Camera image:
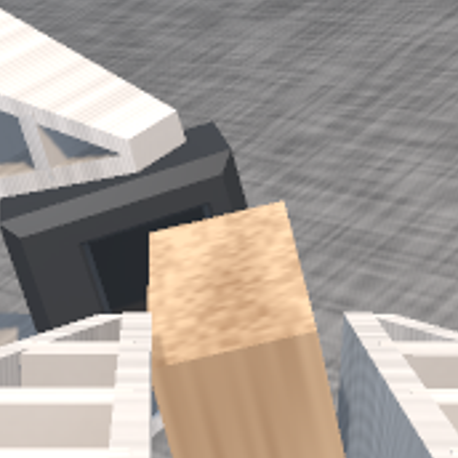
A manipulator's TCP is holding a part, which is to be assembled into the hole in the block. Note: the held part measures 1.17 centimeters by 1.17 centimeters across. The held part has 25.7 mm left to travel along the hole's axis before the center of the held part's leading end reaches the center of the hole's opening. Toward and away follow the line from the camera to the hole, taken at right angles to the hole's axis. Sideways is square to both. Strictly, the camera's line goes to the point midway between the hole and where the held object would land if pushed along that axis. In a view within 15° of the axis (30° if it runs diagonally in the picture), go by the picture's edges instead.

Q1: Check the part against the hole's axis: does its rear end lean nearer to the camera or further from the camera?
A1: Further
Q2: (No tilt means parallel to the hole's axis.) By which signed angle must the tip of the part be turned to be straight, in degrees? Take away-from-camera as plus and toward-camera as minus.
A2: +3°
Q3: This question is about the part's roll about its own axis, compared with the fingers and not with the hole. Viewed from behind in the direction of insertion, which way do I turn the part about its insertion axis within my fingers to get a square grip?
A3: Clockwise
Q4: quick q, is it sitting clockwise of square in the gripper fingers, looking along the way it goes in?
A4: no
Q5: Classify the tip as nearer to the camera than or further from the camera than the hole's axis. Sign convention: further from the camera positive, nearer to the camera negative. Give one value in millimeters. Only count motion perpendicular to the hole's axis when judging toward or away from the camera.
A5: -6.1
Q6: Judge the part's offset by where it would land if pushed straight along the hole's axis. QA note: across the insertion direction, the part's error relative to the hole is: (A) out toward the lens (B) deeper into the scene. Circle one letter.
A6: A
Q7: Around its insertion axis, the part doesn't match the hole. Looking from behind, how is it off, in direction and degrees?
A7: Clockwise by 2°
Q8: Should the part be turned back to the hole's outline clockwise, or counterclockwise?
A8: counterclockwise
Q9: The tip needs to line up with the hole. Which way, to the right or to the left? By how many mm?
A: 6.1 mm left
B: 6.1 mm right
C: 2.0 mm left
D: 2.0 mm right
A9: A
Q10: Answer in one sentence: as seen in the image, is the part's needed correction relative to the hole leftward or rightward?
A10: Its needed correction is leftward.
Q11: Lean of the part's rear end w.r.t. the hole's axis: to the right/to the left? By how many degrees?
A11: 6° left
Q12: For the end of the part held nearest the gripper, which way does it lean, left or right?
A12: left
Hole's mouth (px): (164, 286)
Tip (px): (231, 280)
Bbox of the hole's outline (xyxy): [83, 206, 242, 363]
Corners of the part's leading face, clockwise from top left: (148, 233), (283, 200), (311, 325), (181, 355)
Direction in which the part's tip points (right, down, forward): [-0.02, -0.44, 0.90]
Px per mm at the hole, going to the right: 9.6
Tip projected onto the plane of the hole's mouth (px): (199, 210)
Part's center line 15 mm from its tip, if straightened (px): (256, 334)
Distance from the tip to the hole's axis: 8.7 mm
